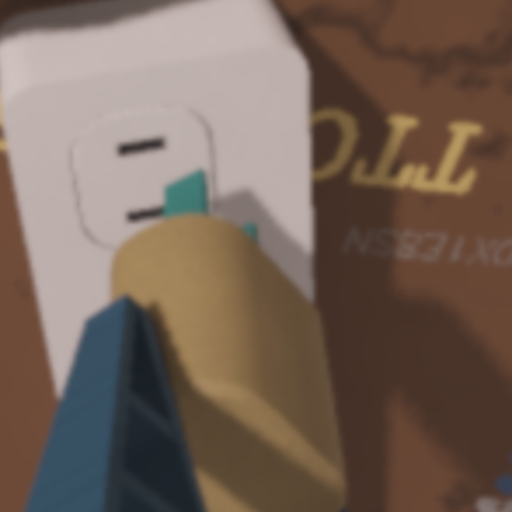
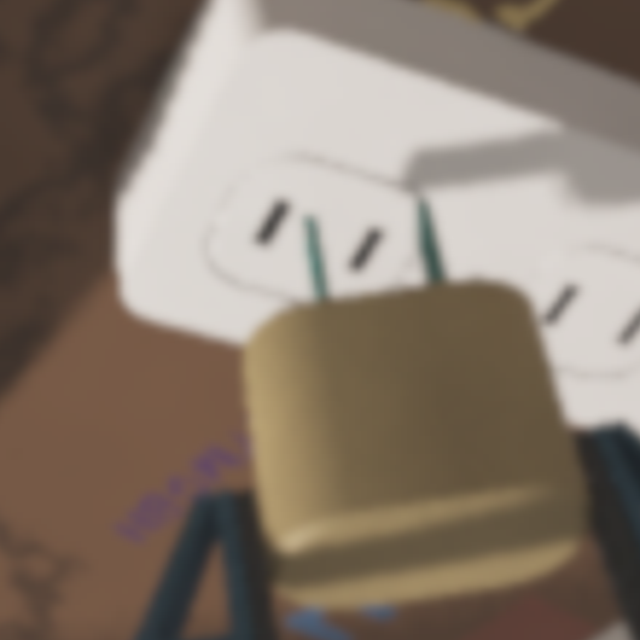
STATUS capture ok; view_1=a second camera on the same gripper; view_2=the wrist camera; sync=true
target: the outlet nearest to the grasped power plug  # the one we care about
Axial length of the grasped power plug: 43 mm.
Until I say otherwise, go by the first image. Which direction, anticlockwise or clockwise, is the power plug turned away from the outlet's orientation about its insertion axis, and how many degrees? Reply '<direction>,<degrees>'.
anticlockwise,31
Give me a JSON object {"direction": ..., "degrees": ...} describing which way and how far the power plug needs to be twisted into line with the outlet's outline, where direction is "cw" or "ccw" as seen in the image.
{"direction": "cw", "degrees": 31}
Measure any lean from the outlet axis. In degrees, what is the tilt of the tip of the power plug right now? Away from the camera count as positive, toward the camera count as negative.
-2°
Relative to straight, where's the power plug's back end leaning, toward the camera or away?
It's leaning away from the camera.
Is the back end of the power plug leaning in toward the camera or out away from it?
away
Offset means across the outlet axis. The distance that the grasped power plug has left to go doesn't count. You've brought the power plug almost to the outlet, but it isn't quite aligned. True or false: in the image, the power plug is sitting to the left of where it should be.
False
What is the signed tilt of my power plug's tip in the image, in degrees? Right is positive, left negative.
10°
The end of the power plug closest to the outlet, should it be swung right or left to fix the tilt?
It should be swung left.
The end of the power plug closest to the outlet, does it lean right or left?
It leans right.
